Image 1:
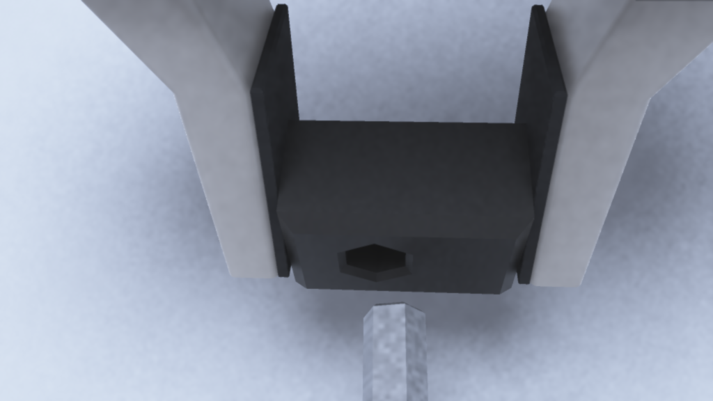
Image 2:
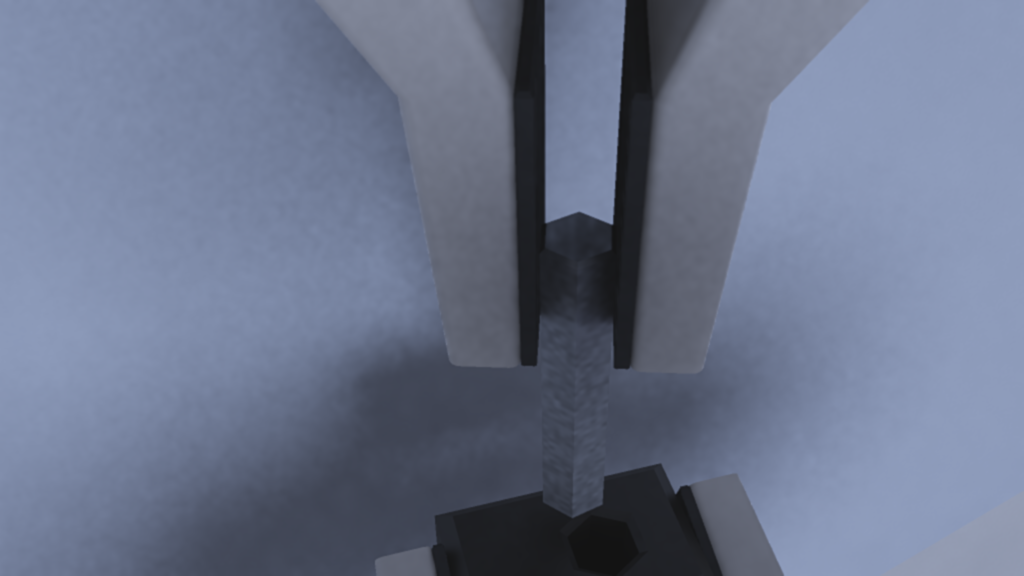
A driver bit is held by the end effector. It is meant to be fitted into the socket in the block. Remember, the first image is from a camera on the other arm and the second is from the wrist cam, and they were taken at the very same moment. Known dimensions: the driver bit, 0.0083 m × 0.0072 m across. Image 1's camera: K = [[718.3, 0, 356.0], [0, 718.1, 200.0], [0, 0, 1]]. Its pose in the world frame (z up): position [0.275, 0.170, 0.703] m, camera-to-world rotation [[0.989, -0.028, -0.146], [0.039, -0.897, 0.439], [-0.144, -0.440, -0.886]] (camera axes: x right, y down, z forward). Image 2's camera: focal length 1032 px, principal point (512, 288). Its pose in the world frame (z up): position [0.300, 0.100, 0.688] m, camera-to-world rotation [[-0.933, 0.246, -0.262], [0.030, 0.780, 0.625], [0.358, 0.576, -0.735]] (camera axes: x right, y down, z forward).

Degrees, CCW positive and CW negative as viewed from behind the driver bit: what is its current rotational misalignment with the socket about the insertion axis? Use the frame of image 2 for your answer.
-19°
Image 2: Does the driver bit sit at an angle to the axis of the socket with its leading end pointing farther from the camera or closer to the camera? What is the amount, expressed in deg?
Farther, 1°
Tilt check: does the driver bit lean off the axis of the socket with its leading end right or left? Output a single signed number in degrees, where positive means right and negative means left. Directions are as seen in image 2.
2
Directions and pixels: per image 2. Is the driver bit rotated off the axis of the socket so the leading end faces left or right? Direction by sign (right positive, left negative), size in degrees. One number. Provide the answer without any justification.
2
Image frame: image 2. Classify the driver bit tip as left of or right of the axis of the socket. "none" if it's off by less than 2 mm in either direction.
Left
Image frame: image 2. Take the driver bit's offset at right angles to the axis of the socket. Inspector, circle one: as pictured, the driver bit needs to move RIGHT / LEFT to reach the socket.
Right
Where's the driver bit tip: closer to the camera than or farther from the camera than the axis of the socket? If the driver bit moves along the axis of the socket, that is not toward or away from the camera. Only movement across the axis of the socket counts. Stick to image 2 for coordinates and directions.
Farther
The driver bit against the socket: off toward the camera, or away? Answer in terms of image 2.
away
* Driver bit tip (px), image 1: (394, 312)
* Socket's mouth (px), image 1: (375, 263)
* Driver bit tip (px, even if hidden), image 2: (572, 491)
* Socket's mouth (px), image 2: (603, 540)
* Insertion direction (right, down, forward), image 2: [0.00, 0.72, 0.69]
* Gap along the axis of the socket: 4.6 mm
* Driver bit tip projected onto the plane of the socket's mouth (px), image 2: (571, 512)
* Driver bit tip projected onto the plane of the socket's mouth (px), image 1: (394, 280)
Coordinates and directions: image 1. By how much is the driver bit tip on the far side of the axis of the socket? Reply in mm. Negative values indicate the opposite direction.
4.9
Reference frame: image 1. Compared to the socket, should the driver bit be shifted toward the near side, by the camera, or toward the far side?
Toward the near side, 4.9 mm.
